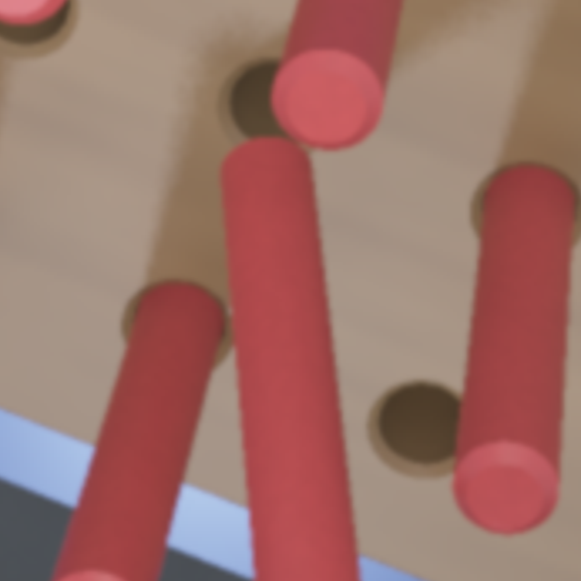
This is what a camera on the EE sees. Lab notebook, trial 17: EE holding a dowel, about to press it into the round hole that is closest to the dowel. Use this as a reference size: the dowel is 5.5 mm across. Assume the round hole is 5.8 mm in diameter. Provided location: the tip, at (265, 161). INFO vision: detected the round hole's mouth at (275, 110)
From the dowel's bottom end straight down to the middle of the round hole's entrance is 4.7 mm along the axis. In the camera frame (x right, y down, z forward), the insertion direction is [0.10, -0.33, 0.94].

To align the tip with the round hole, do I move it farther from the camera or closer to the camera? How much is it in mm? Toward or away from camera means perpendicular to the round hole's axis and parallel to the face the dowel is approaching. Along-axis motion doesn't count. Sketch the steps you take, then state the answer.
Tip at (265, 161), round hole at (275, 110)
Gap along the axis ≈ 4.7 mm
Pushed straight in, it lands at (274, 125)
Its miss has a component of 15.2 px farther from the camera
Scale that way ≈ 14.79 px/mm
Offset = 15.2 / 14.79 = 1.0 mm
Answer: 1.0 mm closer
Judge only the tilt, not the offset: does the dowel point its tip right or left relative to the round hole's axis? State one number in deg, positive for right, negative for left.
-14
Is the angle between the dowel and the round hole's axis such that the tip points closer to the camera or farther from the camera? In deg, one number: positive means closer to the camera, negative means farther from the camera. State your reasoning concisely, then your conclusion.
Tip at (265, 161)
20 mm back along its center line: (291, 423)
If it were straight, that would be at (220, 332)
The difference has a component of 83.2 px farther from the camera
At about 16.18 px/mm, that's 83.2 / 16.18 = 5.1 mm
Its back end leans asin(5.1 / 20) = 15° that way, so its tip points closer to the camera
Answer: +15
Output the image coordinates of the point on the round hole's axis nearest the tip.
(266, 145)
